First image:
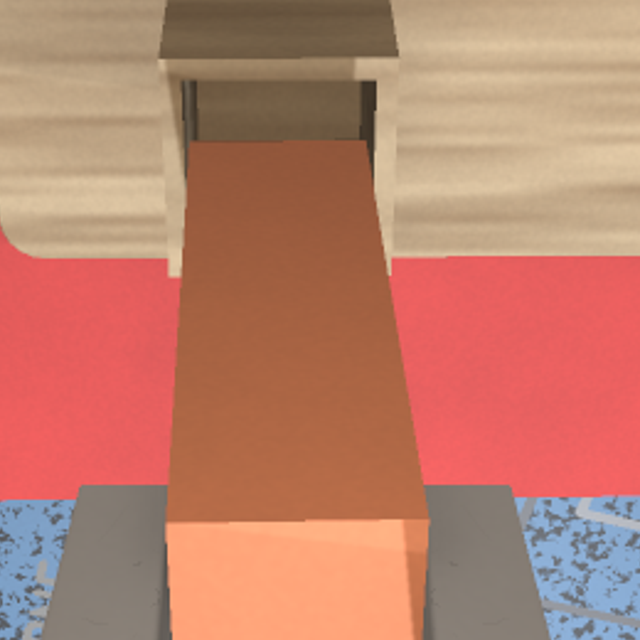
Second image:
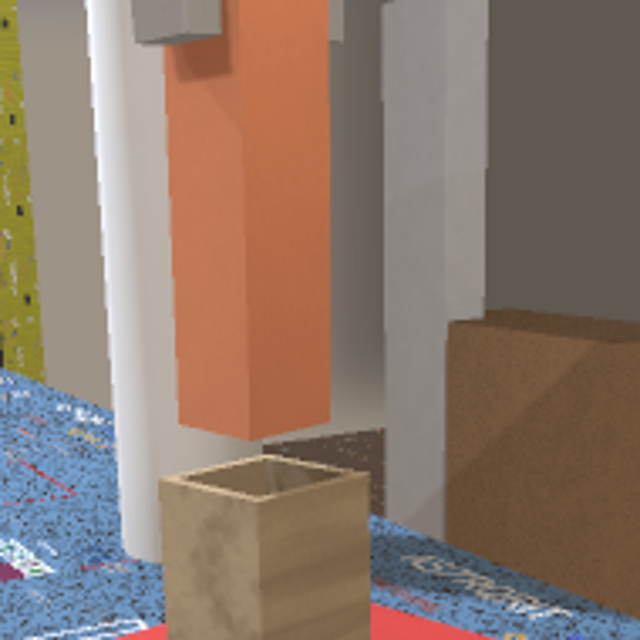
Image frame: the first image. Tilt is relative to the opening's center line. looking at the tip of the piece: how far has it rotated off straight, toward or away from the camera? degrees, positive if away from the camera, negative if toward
+2°

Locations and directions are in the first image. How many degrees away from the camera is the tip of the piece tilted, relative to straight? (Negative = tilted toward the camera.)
2°

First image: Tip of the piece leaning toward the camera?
No

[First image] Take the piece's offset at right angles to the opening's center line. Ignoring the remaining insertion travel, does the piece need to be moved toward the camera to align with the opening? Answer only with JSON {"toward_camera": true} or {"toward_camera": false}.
{"toward_camera": true}
